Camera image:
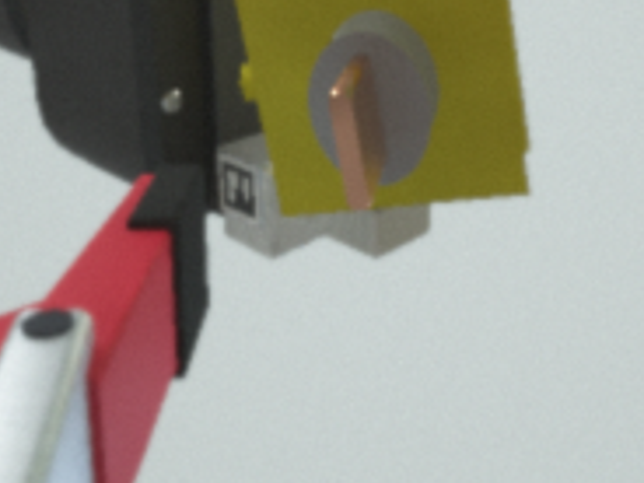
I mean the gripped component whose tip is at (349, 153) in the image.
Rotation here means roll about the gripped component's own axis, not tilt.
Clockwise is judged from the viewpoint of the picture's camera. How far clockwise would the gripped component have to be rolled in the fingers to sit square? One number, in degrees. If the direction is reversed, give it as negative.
9
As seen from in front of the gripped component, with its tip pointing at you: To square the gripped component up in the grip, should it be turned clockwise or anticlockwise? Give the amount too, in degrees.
Clockwise, 9°
